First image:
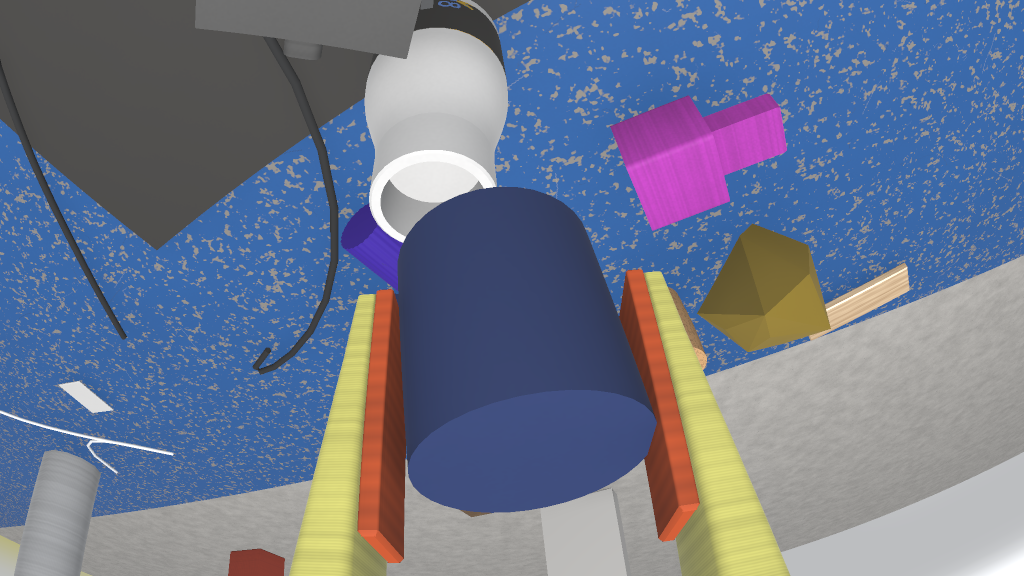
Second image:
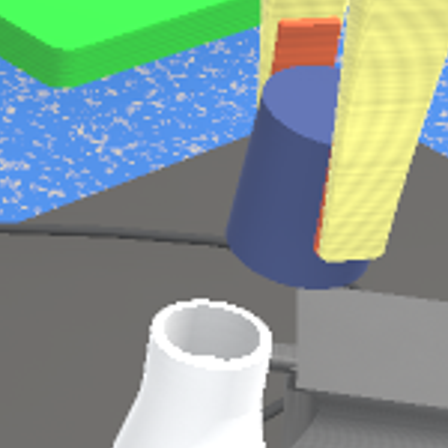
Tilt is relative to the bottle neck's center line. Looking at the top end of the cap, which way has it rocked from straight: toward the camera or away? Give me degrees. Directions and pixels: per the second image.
Toward the camera, 3°

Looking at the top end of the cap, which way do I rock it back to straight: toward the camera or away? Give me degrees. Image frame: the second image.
Away from the camera, 3°

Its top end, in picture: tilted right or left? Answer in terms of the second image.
right

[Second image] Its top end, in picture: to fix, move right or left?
left

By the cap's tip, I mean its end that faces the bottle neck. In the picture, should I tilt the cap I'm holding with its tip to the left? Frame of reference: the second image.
No

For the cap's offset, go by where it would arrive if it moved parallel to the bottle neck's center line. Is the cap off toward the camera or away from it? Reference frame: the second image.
toward

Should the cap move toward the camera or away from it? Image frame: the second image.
away

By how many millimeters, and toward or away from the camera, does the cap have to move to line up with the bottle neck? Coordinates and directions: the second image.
5 mm away from the camera.

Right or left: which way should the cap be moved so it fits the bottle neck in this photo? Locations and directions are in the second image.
left
